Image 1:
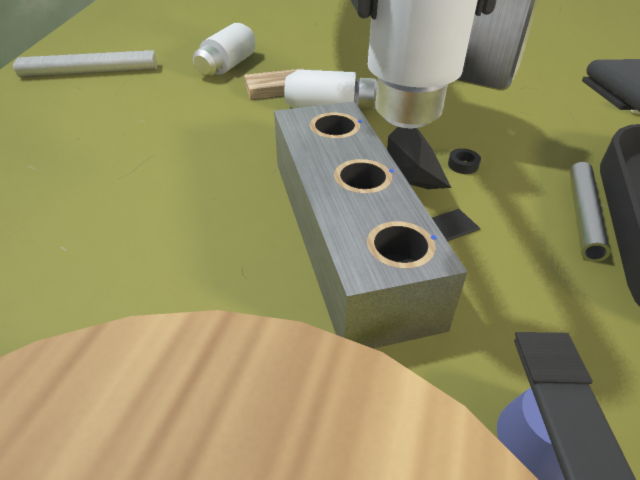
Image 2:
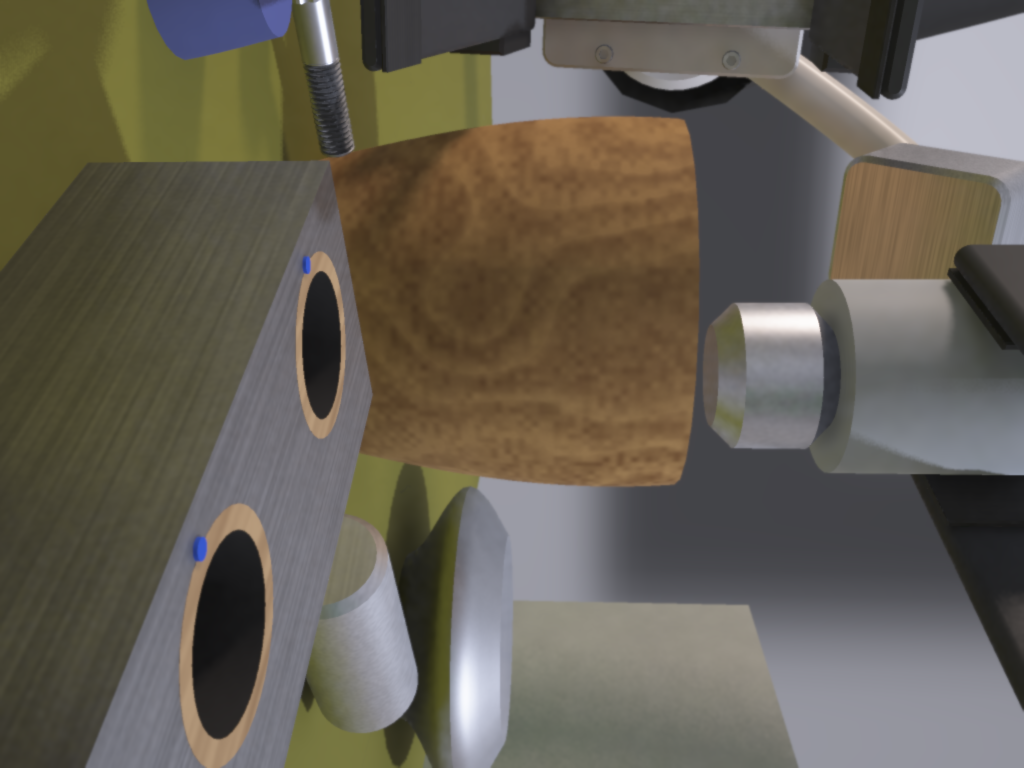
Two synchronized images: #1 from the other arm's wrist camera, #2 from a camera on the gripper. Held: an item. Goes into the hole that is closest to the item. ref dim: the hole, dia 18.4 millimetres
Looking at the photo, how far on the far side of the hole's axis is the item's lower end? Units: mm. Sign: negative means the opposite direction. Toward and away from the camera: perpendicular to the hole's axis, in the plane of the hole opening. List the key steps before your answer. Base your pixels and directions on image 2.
Image 2: tip at (710, 375), hole at (322, 345)
Image 1: tip at (407, 116), hole at (401, 243)
Let g be the gap along the axis, d the offset away from image 2's camera, and s the offset downward in image 2
s ≈ 3.5 mm
In image 2 it looks 46.9 mm out along the axis: 0.97 g + 0.26 d = 46.9
In image 1 it looks 34.4 mm out along the axis: 0.74 g - 0.66 d + 0.15 s = 34.4
Solving: g = 47.8 mm, d = 2.2 mm
Final answer: 2.2
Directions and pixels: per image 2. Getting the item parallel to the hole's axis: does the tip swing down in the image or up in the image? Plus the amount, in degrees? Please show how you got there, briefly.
Tip at (710, 375)
30 mm back along its center line: (959, 376)
If it were straight, that would be at (959, 376)
The difference has a component of 0.0 px down in the image
At about 8.22 px/mm, that's 0.0 / 8.22 = 0.0 mm
Its tail end leans asin(0.0 / 30) = 0° that way
Final answer: 0°
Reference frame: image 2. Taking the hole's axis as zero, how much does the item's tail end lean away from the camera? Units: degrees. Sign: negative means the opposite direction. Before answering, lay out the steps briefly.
Tip at (710, 375)
30 mm back along its center line: (959, 376)
If it were straight, that would be at (959, 376)
The difference has a component of 0.0 px farther from the camera
At about 3.51 px/mm, that's 0.0 / 3.51 = 0.0 mm
Its tail end leans asin(0.0 / 30) = 0° that way
Final answer: 0
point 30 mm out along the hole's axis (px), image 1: (413, 170)
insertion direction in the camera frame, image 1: [-0.01, 0.73, 0.68]
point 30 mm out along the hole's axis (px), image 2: (564, 346)
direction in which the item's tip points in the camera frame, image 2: [-1.00, -0.01, 0.06]
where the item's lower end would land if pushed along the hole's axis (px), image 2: (327, 373)
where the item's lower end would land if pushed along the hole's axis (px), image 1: (389, 244)
